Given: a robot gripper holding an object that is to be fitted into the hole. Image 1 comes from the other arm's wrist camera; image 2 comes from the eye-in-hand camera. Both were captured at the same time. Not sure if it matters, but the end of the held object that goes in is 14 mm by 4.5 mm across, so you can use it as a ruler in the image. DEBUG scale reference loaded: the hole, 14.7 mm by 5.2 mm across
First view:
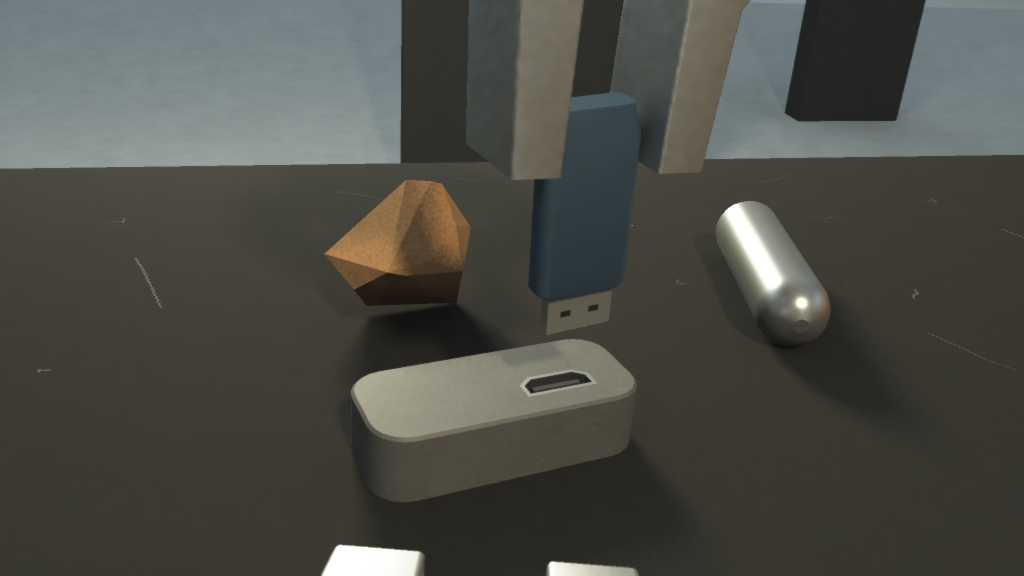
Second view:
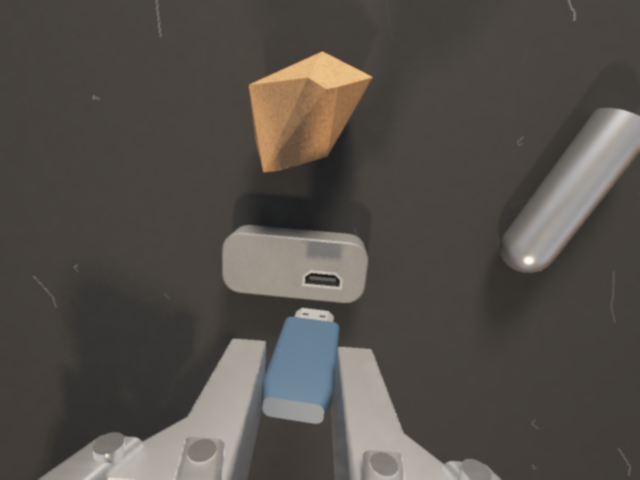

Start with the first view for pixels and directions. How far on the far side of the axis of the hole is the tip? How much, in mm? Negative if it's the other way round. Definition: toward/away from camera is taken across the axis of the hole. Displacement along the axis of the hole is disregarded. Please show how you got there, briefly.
The first view: tip at (572, 322), hole at (556, 381)
The second view: tip at (315, 314), hole at (322, 279)
Let g be the gap along the axis, d the offset away from the first view's camera, and s the offset to the right in the first view
s ≈ 2.2 mm
In the first view it looks 12.1 mm out along the axis: 0.85 g + 0.52 d = 12.1
In the second view it looks 13.2 mm out along the axis: 0.36 g - 0.82 d + 0.45 s = 13.2
Solving: g = 18.4 mm, d = -6.8 mm
Answer: -6.8

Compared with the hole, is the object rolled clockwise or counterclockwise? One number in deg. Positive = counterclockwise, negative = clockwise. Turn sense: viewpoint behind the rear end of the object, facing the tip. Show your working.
Across its tip, its midline runs from (541, 329) to (603, 316)
Matched to the hole, that would run from (541, 329) to (603, 316)
So it's rolled about 0°
Answer: 0

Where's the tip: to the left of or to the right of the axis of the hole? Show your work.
Tip at (572, 322), hole at (556, 381)
Gap along the axis ≈ 18.4 mm
Pushed straight in, it lands at (565, 400)
Its miss has a component of 10.2 px right
Scale that way ≈ 4.7 px/mm
Offset = 10.2 / 4.7 = 2.2 mm
Answer: Right

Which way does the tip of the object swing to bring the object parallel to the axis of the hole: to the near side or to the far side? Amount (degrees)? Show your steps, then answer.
If it were straight, the object would be seen about 62° from end-on
It's seen about 57° from end-on
Its rear end leans 62 - 57 = 5° to the near side, so its tip points to the far side
Answer: Near side, 5°

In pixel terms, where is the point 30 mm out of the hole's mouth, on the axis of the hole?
(568, 255)

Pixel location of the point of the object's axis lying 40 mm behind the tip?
(589, 136)

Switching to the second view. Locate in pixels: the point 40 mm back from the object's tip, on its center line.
(297, 391)

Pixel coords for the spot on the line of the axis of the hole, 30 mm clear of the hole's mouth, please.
(319, 311)

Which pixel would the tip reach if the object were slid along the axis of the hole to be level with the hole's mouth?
(317, 294)
